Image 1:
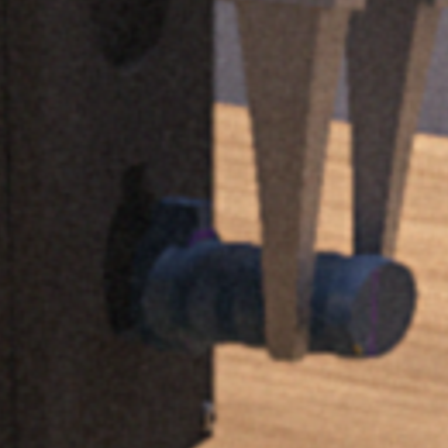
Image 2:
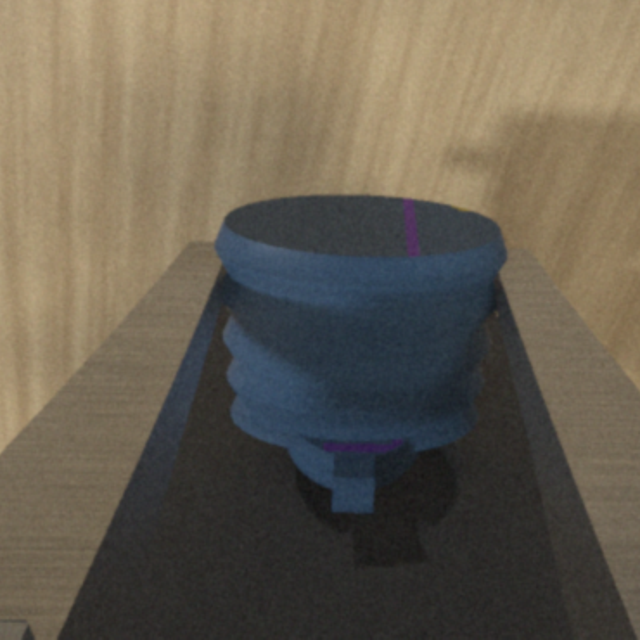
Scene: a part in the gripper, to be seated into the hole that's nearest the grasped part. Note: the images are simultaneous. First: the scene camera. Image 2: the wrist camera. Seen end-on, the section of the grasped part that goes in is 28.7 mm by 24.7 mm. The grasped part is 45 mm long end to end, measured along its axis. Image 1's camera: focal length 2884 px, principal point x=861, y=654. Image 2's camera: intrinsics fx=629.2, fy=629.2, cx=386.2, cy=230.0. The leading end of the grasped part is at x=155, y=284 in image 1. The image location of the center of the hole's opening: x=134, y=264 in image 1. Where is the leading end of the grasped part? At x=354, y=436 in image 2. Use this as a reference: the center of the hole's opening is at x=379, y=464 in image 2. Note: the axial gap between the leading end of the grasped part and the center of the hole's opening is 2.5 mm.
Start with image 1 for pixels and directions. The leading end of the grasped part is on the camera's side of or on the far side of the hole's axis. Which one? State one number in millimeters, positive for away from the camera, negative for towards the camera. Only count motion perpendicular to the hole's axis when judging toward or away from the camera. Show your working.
Image 1: tip at x=155, y=284, hole at x=134, y=264
Image 2: tip at x=354, y=436, hole at x=379, y=464
Let g be the gap along the axis, d the offset away from image 1's camera, and s the offset downward in image 1
s ≈ 3.4 mm
In image 1 it looks 4.2 mm out along the axis: 0.93 g + 0.36 d = 4.2
In image 2 it looks -4.9 mm across the axis (right is positive): -1.0 d + 0.09 s = -4.9
Solving: g = 2.5 mm, d = 5.2 mm
Answer: 5.2
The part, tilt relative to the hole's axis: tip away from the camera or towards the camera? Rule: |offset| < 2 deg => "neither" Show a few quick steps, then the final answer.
If it were straight, the part would be seen about 69° from end-on
It's seen about 68° from end-on
Its tail end leans 69 - 68 = 1° towards the camera, so its tip points away from the camera
Answer: neither
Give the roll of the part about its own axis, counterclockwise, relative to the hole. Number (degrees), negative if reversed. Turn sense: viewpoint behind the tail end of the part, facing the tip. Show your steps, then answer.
Across its tip, its midline runs from x=153, y=355 to x=157, y=212
Matched to the hole, that would run from x=156, y=354 to x=154, y=213
So it's rolled about 6° clockwise
Answer: -6
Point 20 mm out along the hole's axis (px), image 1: x=236, y=275
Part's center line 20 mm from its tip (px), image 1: x=256, y=295
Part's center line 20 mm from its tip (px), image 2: x=358, y=354
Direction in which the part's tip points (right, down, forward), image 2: [-0.06, 0.86, 0.51]
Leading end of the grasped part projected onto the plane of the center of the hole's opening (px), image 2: x=354, y=445
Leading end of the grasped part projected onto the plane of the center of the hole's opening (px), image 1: x=143, y=283
